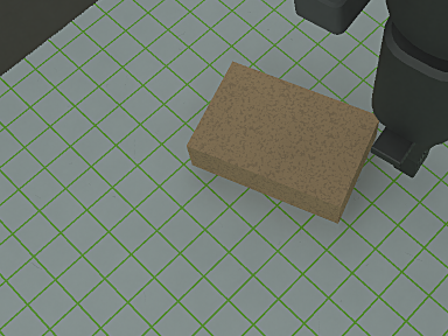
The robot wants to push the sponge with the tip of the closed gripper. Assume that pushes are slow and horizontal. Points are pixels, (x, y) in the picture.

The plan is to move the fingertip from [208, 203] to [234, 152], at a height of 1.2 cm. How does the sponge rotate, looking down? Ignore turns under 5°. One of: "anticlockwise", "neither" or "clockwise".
clockwise
